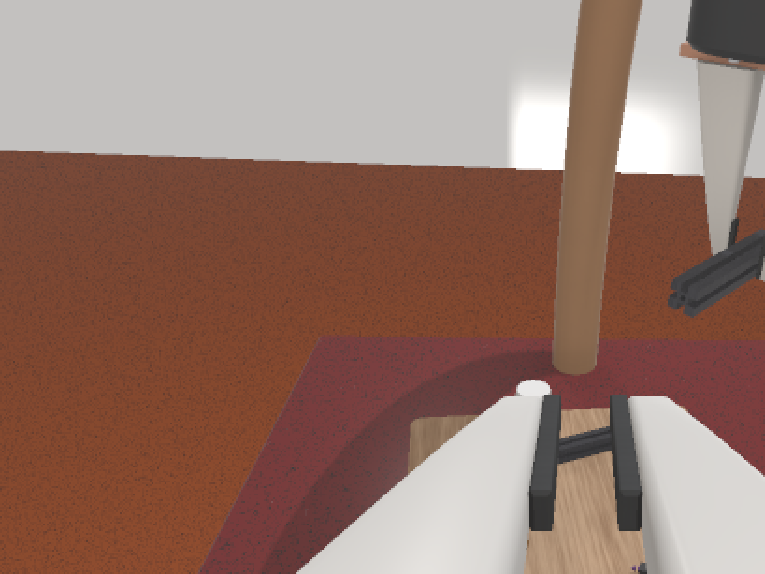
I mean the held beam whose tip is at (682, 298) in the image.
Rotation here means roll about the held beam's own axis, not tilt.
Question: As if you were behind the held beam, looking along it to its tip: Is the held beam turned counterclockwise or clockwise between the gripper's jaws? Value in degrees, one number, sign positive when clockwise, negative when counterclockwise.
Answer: -5
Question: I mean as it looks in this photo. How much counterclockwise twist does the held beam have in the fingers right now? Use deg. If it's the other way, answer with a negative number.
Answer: -5
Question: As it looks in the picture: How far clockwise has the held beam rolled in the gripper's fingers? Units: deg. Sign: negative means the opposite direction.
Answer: 5
